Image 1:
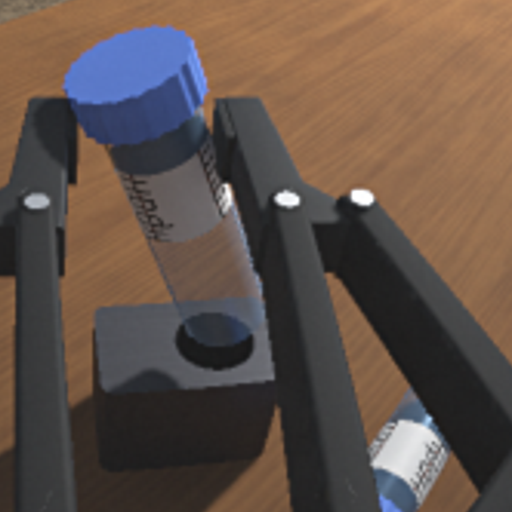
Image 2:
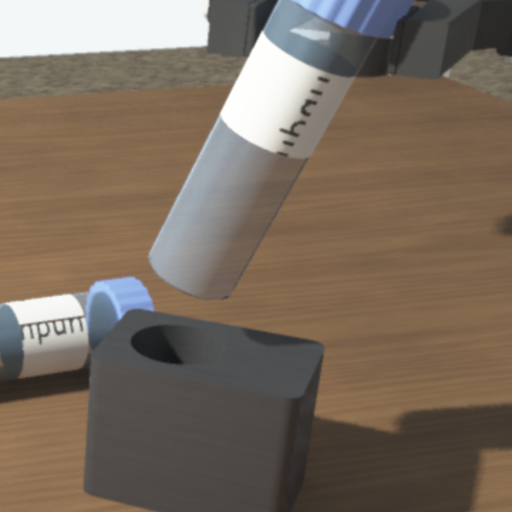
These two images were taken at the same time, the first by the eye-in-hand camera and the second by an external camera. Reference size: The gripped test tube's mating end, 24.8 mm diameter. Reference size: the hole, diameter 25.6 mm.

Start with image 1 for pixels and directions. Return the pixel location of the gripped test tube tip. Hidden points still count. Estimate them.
(225, 315)
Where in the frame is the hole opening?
(215, 340)
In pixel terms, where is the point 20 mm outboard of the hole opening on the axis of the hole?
(222, 295)
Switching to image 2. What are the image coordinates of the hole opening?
(177, 344)
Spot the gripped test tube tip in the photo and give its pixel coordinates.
(189, 276)
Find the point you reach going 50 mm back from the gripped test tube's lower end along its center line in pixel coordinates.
(276, 113)
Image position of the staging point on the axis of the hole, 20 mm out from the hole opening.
(183, 276)
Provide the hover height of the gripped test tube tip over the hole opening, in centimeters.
1.78 cm
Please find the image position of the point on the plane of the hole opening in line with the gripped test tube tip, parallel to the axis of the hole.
(183, 335)
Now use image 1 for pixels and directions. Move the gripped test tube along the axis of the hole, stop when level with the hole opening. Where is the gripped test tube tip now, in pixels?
(219, 355)
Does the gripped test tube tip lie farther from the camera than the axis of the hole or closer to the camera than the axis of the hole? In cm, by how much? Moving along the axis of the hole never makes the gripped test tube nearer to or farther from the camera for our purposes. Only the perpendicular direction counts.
Closer, 0.61 cm
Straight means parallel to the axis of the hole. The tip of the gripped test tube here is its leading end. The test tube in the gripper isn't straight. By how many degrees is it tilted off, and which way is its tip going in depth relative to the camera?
8°, tip away from the camera
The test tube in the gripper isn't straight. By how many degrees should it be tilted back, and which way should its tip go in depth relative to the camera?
8°, tip toward the camera
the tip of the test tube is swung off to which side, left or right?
right
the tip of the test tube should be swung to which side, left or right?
left
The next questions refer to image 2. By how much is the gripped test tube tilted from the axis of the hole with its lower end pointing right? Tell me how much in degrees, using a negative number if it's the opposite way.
-20
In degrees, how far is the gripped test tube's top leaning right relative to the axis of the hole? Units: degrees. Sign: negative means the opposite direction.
+20
